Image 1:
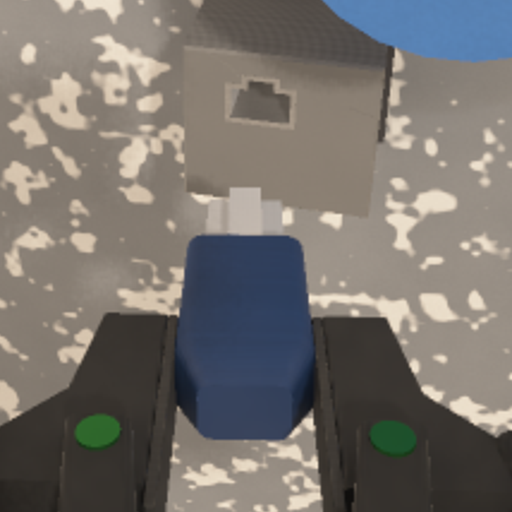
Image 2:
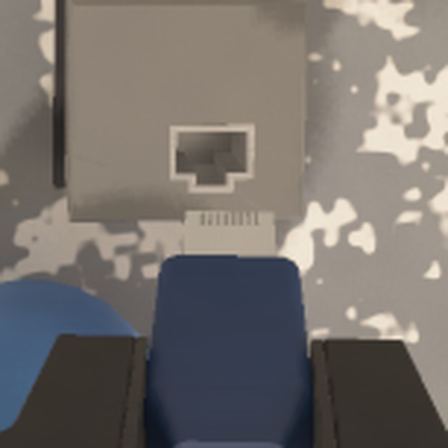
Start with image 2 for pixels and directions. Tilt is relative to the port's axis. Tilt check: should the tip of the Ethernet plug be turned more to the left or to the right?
left
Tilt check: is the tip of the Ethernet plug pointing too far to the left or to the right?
right
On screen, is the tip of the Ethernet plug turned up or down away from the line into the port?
up
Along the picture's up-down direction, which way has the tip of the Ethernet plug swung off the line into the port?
Upward
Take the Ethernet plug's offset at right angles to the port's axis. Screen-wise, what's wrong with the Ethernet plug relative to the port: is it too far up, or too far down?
It's too far down on the screen.
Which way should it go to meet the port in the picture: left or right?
Right
